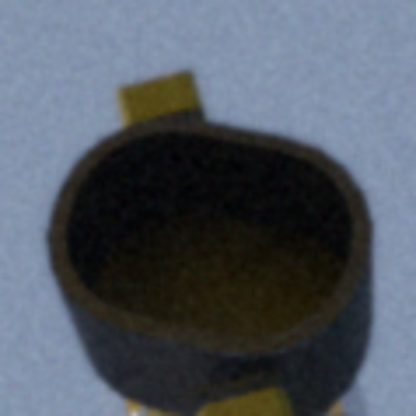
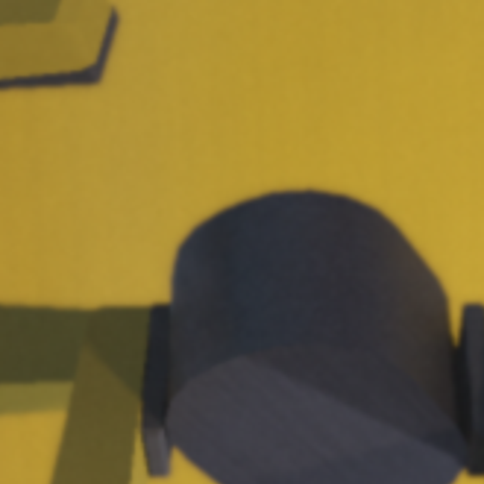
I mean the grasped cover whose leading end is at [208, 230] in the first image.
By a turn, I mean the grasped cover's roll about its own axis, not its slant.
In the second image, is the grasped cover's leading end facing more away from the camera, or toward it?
Away

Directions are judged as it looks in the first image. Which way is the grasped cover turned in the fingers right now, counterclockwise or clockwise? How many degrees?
30.3 deg clockwise

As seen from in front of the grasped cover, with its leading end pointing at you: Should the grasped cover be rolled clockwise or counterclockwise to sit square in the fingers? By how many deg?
30.3 deg counterclockwise

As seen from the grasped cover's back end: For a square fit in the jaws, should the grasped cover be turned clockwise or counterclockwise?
Clockwise
